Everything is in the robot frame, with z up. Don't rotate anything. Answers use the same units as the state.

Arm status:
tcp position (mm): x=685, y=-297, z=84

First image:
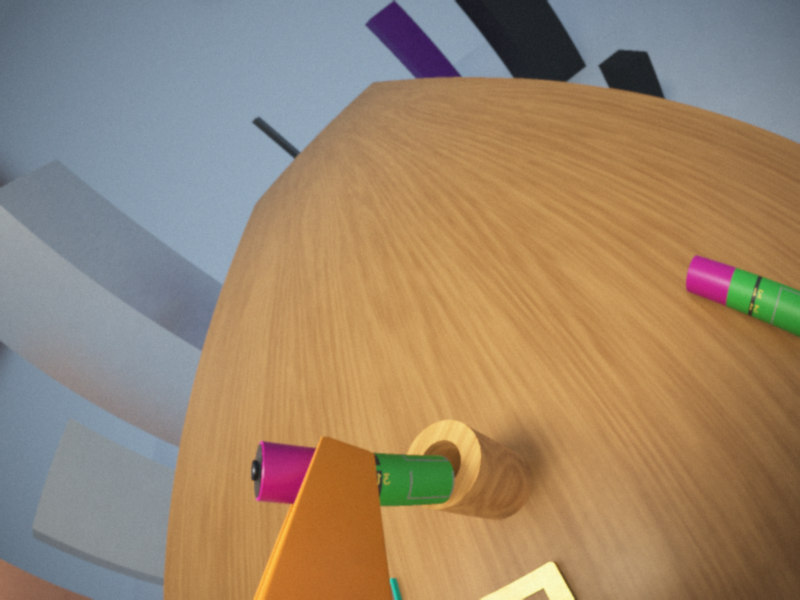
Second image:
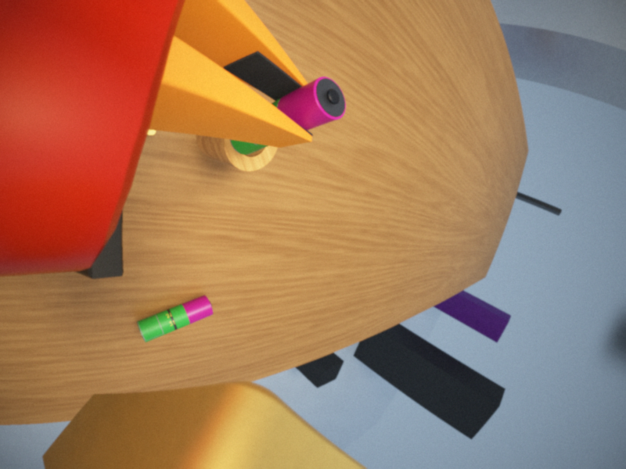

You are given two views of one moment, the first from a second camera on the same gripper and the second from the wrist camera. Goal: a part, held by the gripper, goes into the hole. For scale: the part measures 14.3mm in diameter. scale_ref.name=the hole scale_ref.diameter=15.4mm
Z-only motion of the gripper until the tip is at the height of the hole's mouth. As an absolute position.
x=685, y=-297, z=80
